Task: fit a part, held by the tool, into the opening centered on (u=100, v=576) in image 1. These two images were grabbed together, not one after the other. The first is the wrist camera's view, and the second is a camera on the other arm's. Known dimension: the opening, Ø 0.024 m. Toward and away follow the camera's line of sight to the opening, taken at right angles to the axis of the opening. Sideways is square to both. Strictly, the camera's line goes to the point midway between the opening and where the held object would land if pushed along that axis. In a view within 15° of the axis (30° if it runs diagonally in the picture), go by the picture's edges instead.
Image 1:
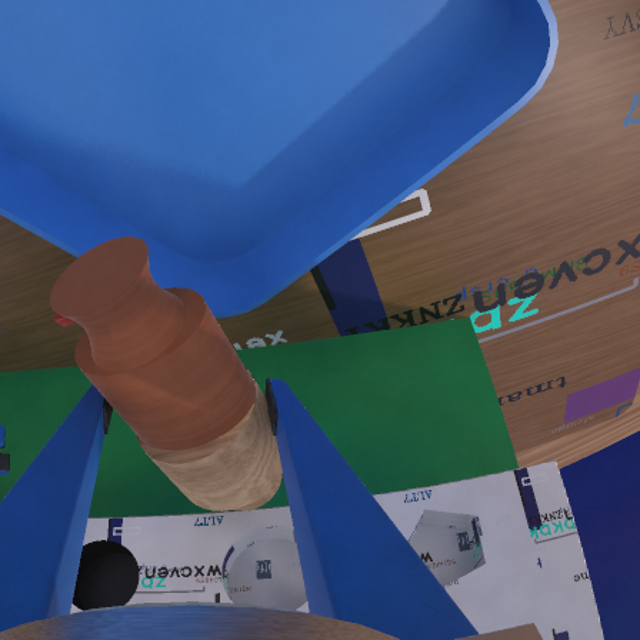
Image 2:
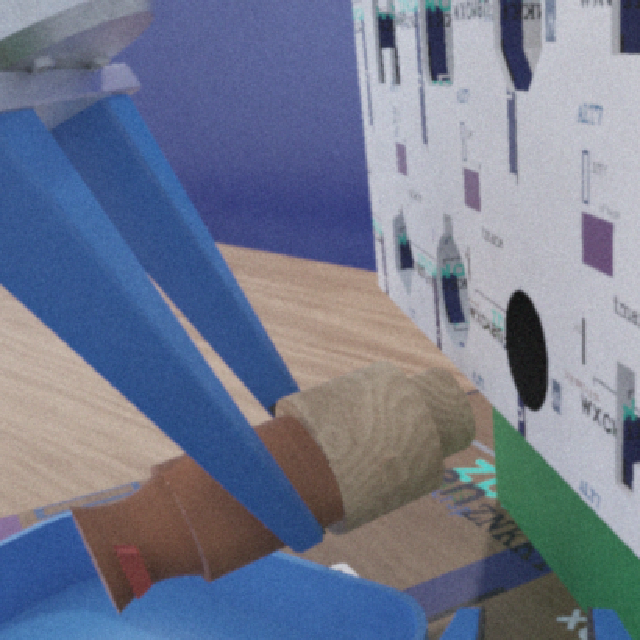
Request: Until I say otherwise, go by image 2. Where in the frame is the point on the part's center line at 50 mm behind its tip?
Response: [263, 488]

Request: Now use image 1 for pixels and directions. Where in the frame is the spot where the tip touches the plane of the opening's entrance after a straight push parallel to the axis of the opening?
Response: [250, 484]

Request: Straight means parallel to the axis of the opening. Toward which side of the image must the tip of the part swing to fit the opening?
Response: Left

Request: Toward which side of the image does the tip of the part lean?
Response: Right

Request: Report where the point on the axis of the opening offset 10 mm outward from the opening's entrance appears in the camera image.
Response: [89, 567]

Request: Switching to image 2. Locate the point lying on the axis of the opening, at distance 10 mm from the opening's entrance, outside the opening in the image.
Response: [476, 358]

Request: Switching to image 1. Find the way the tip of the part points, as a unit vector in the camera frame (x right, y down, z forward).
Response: [0.43, 0.74, 0.53]

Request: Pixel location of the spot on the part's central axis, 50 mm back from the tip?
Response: [174, 380]

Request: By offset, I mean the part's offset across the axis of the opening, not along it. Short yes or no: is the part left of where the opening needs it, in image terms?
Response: No

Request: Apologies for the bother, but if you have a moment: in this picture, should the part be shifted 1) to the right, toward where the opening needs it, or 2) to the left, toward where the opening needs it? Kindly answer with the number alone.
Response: 2

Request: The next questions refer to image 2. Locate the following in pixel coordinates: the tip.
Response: [452, 406]

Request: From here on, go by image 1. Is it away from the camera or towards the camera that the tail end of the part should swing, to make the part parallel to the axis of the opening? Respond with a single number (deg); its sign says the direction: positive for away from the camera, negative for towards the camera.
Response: -14

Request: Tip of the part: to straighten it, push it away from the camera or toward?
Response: Away

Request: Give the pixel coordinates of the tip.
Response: [249, 480]

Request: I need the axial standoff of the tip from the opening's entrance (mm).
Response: 3.1 mm

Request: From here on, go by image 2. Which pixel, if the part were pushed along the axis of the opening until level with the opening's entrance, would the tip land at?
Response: [464, 404]

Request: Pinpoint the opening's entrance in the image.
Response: [525, 351]

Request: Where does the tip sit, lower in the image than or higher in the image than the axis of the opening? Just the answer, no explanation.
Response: Lower

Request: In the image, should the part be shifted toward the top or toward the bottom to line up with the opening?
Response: Toward the top

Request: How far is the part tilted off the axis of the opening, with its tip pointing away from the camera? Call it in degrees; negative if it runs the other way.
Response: 11

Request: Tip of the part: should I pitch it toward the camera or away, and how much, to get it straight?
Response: Toward, 11°
